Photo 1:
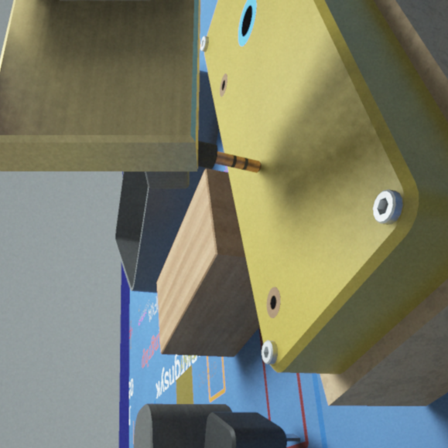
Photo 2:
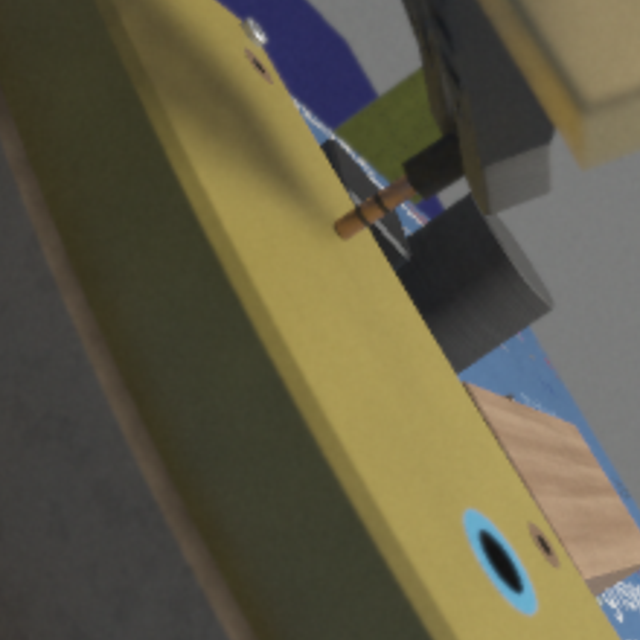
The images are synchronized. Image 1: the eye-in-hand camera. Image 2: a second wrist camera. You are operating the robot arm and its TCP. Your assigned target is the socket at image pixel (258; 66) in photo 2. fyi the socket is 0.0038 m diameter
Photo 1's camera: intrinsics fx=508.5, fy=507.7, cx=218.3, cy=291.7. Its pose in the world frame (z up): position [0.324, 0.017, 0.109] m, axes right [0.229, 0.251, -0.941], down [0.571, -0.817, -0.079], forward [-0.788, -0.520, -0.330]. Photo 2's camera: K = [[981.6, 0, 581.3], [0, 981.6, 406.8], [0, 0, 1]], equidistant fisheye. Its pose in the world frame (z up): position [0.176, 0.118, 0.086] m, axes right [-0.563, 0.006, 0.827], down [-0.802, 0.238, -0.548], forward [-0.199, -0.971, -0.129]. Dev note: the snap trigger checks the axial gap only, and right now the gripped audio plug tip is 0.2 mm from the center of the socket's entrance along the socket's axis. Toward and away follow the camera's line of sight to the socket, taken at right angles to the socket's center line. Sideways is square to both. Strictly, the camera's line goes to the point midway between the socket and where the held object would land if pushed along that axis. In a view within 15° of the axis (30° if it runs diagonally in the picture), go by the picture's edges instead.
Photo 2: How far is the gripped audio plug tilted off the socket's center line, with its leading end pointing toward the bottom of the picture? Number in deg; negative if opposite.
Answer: -2

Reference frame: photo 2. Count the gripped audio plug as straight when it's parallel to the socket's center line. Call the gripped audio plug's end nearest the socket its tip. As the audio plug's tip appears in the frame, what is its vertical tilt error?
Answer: Tip tilted up
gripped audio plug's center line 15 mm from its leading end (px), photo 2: [420, 178]
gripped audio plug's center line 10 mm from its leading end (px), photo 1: [227, 159]
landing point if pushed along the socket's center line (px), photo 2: [337, 233]
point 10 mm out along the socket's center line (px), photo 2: [303, 31]
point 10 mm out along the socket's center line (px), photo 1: [237, 299]
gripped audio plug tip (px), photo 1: [259, 167]
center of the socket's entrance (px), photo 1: [273, 302]
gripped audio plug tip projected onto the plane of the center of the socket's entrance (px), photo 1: [260, 167]

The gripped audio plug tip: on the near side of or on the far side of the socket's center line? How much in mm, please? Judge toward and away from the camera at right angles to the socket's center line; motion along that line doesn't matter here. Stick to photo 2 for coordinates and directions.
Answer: 29 mm to the near side

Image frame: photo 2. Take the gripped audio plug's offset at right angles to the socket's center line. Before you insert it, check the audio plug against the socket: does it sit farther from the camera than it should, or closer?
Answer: Closer
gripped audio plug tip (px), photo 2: [338, 232]

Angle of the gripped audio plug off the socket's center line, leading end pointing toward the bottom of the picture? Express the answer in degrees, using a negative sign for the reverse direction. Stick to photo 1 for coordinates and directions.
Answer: +3

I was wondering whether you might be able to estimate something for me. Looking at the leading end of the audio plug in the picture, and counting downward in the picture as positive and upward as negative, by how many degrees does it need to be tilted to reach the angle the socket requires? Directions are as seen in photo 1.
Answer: -3°
